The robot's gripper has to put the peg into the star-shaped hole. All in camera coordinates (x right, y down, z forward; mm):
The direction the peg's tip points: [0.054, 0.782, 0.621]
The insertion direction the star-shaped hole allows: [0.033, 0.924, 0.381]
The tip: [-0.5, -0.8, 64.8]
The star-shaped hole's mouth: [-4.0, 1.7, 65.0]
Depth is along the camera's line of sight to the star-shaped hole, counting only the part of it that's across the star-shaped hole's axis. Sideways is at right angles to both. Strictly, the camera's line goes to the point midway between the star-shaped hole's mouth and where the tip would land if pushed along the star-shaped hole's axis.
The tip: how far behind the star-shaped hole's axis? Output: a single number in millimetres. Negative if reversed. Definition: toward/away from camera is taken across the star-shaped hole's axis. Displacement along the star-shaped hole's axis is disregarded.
1
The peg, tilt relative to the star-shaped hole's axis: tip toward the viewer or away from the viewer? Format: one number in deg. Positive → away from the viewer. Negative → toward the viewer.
15.9
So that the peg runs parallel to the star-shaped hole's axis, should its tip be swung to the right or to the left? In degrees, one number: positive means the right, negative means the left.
-2.1
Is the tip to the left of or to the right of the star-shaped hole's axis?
Right
